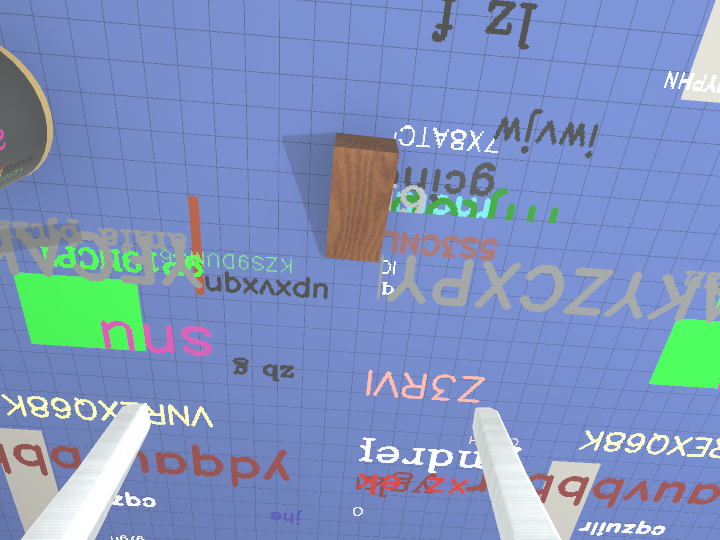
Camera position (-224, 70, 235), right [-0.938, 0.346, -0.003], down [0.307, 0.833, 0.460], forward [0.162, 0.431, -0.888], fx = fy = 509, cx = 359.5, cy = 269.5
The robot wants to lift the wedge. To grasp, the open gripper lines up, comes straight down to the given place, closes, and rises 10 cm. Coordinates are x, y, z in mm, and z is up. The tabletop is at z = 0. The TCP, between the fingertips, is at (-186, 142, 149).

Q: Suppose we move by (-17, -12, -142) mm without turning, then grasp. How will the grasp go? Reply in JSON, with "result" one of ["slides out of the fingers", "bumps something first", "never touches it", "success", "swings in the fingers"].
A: {"result": "success"}

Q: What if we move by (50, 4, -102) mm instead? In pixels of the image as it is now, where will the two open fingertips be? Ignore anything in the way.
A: (141, 278) and (312, 280)

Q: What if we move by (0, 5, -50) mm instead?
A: (216, 311) and (446, 314)
